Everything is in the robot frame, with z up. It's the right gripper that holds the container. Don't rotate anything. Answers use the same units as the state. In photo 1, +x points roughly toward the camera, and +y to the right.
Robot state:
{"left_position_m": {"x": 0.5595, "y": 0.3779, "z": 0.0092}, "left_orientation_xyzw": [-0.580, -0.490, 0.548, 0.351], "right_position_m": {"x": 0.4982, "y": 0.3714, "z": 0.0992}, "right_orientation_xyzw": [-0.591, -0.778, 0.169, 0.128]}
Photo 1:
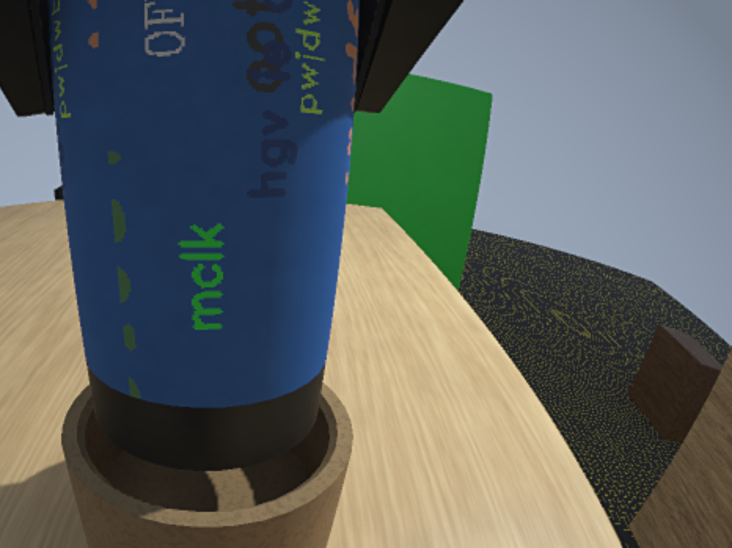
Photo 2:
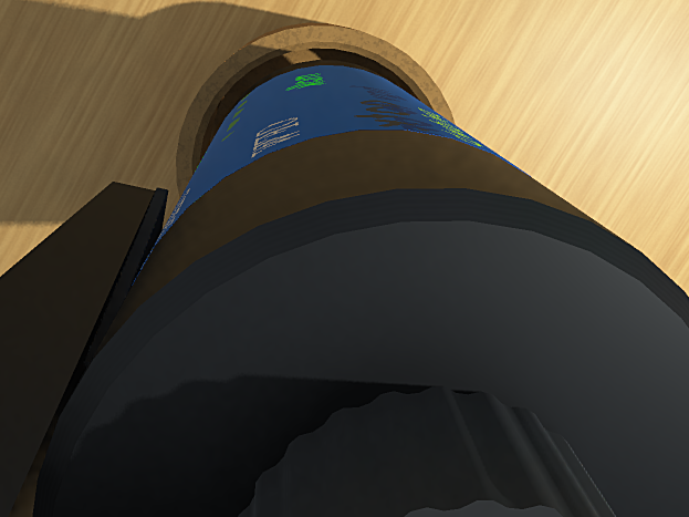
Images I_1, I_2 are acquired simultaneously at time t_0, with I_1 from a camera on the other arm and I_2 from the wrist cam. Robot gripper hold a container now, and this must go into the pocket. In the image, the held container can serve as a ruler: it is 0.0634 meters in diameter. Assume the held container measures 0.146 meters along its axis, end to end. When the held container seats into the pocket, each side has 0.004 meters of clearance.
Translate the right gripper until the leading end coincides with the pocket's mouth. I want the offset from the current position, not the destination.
{"x": 0.0013, "y": 0.0004, "z": -0.0043}

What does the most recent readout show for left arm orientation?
[-0.580, -0.490, 0.548, 0.351]

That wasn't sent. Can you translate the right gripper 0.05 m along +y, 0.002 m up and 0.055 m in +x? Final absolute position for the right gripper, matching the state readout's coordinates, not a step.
{"x": 0.5532, "y": 0.4214, "z": 0.1012}
